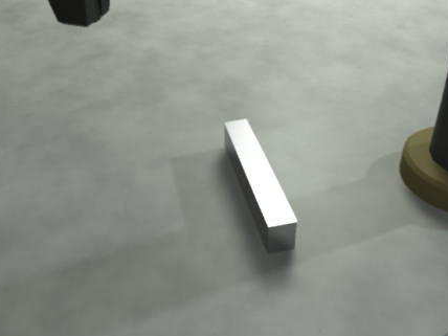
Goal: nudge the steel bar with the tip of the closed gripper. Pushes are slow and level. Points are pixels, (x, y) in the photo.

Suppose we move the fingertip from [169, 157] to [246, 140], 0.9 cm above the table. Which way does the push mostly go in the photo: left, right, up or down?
right

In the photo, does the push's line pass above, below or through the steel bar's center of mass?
Above it

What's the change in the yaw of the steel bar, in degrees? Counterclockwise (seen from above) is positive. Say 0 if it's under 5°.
-19
